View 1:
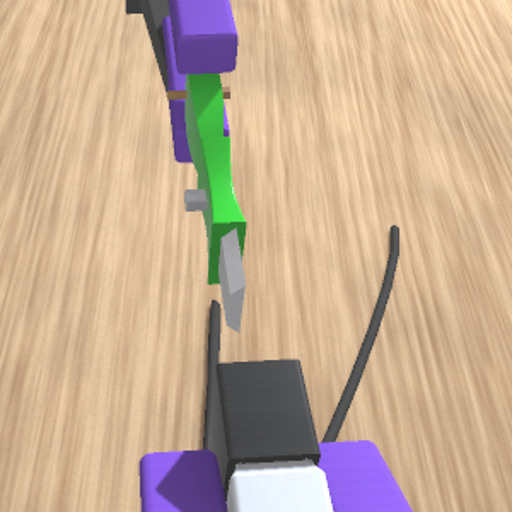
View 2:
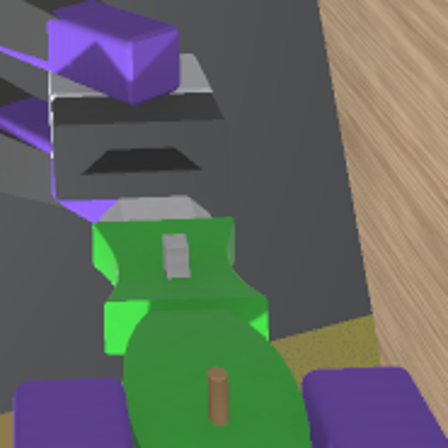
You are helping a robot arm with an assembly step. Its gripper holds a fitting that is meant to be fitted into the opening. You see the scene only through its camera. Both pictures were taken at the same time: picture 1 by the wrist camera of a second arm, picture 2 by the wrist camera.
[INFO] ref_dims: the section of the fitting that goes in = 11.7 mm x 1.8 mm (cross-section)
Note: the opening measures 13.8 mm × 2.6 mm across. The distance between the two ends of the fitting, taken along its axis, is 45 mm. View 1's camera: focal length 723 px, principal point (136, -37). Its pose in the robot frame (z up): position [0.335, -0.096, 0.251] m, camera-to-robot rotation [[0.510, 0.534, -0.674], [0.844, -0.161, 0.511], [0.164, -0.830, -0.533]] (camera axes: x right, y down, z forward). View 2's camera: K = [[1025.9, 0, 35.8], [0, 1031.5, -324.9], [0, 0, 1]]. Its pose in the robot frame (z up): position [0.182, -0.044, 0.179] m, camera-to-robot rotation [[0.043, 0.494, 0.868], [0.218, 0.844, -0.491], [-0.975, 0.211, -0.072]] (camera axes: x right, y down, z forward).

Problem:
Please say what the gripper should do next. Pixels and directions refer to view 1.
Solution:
It's lined up and straight, so slide it straight in.
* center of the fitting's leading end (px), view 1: (235, 310)
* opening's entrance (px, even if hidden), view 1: (250, 406)
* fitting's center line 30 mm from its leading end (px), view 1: (205, 122)
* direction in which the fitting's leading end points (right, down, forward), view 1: [0.05, 0.59, -0.81]
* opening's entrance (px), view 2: (142, 160)
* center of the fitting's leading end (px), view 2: (154, 205)
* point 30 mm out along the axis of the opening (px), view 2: (182, 312)
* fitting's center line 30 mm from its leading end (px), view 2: (205, 395)
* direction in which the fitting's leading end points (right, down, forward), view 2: [-0.02, 0.03, 1.00]
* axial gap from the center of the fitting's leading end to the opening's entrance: 10.7 mm
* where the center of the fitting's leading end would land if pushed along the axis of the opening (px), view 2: (142, 160)
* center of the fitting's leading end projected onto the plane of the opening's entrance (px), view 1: (250, 406)
